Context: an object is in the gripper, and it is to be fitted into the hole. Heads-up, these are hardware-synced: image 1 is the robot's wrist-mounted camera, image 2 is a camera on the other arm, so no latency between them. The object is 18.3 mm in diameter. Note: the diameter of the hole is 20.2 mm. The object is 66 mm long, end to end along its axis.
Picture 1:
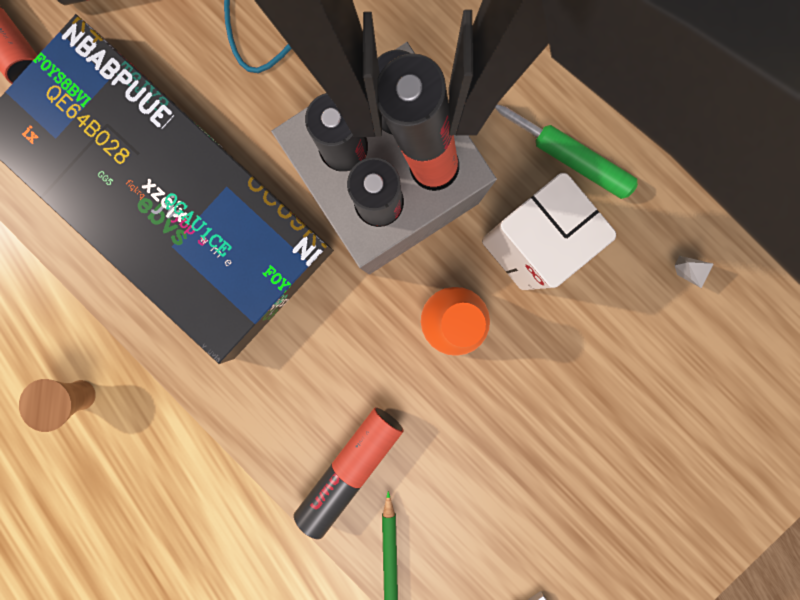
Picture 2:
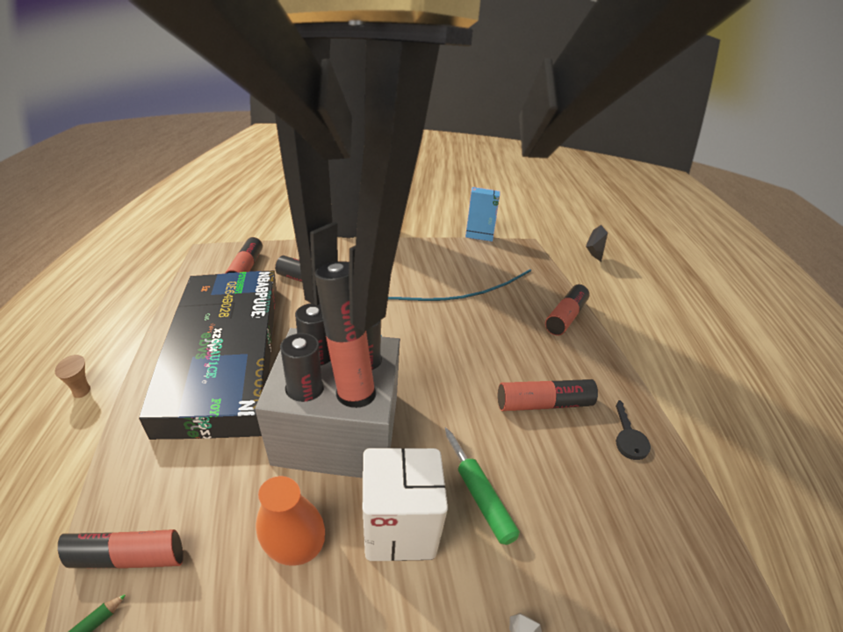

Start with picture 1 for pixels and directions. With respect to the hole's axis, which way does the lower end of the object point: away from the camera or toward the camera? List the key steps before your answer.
Lower end at [434, 163]
50 mm back along its center line: [417, 112]
If it were straight, that would be at [444, 110]
The difference has a component of 6.6 px toward the camera
At about 3.51 px/mm, that's 6.6 / 3.51 = 1.9 mm
Its top leans asin(1.9 / 50) = 2° that way, so its lower end points away from the camera
So: away
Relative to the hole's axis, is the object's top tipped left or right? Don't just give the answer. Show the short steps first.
Lower end at [434, 163]
50 mm back along its center line: [417, 112]
If it were straight, that would be at [444, 110]
The difference has a component of 26.4 px left
At about 3.51 px/mm, that's 26.4 / 3.51 = 7.5 mm
Its top leans asin(7.5 / 50) = 9° that way, so its lower end points right
So: left
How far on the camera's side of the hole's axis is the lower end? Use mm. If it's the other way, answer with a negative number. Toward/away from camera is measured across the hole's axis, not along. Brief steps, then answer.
Picture 1: lower end at [434, 163], hole at [434, 165]
Picture 2: lower end at [355, 389], hole at [356, 393]
Let g be the gap along the axis, d the offset away from picture 1's camera, and s the offset to the right in picture 1
s ≈ -0.1 mm
In picture 1 it looks 0.8 mm out along the axis: 0.29 g + 0.96 d = 0.8
In picture 2 it looks 1.8 mm out along the axis: 0.71 g + 0.42 d - 0.57 s = 1.8
Solving: g = 2.4 mm, d = 0.1 mm
So: -0.1
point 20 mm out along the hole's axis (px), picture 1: [437, 148]
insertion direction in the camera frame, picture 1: [0.02, 0.00, 1.00]
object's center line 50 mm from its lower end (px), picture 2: [340, 300]
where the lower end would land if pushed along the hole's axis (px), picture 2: [356, 393]
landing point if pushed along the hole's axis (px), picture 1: [434, 165]
